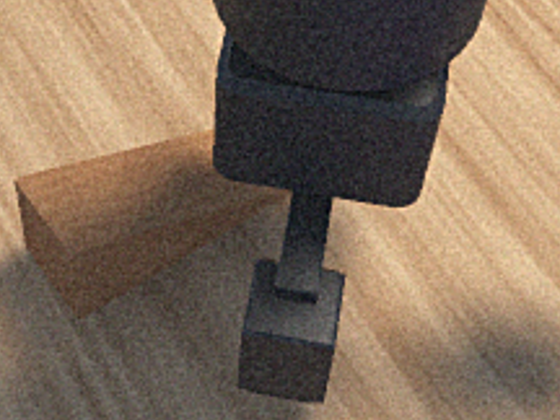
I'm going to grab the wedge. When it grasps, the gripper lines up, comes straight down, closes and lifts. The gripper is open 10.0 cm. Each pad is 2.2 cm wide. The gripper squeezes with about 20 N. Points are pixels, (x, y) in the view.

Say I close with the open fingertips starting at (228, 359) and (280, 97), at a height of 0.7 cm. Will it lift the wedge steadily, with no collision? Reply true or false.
false
